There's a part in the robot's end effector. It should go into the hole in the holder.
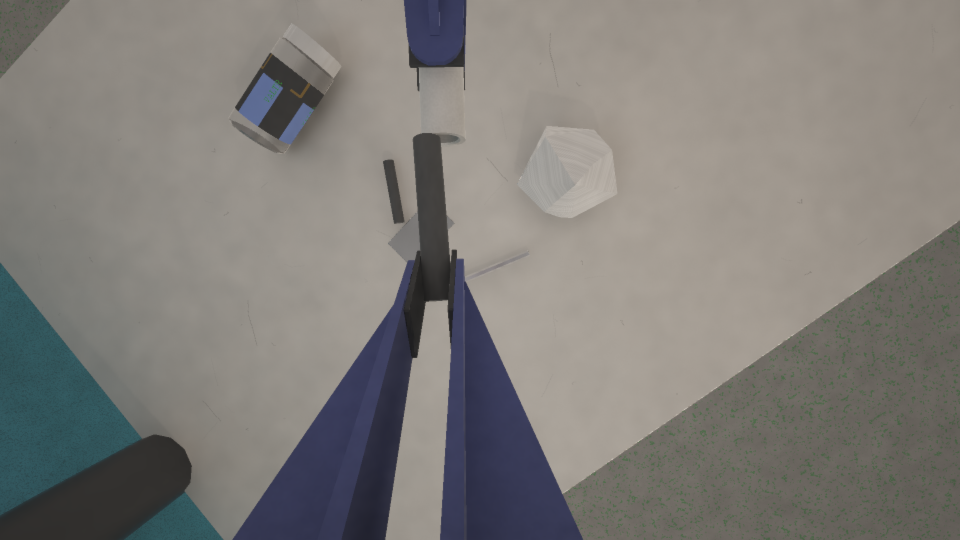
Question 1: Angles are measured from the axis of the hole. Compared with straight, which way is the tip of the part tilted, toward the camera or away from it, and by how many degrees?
Away from the camera, 9°
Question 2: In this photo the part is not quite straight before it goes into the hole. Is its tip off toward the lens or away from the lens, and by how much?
Away from the lens, 9°
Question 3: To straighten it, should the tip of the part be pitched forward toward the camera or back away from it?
The tip should be pitched forward toward the camera.
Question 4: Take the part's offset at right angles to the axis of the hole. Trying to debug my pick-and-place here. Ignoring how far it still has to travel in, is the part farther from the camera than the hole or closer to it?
Closer
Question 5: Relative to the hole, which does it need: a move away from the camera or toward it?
away
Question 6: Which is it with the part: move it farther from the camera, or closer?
Move it farther from the camera, 6.6 mm.
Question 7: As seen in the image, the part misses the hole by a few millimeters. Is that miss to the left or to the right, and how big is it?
To the left, 5.8 mm
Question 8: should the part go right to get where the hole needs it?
yes
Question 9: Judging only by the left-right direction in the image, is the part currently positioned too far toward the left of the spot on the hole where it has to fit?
Yes
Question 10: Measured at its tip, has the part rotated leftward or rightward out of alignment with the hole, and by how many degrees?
Leftward, 2°
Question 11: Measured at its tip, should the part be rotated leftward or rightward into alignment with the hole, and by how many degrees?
Rightward, 2°
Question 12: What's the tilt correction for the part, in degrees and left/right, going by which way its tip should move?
2° right
